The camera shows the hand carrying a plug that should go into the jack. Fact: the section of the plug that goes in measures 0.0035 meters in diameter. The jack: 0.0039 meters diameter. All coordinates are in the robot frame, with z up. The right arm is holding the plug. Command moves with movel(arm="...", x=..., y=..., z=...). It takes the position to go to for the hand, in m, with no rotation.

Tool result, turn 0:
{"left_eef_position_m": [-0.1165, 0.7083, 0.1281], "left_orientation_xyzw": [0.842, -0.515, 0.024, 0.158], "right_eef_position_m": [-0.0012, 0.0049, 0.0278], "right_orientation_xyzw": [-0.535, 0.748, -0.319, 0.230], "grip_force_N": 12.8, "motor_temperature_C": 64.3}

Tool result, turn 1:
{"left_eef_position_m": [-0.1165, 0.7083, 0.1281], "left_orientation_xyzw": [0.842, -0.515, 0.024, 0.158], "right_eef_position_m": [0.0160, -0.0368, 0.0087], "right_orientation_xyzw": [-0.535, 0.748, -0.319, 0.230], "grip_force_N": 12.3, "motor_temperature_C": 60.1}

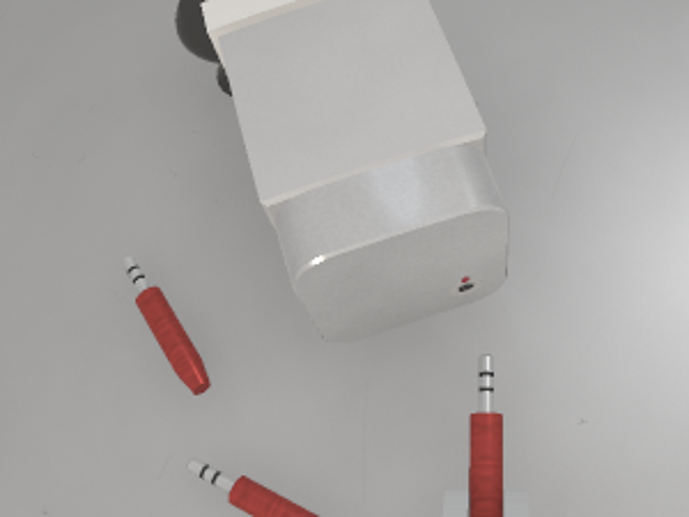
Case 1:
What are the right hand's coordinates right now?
[0.0160, -0.0368, 0.0087]
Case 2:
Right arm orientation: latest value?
[-0.535, 0.748, -0.319, 0.230]
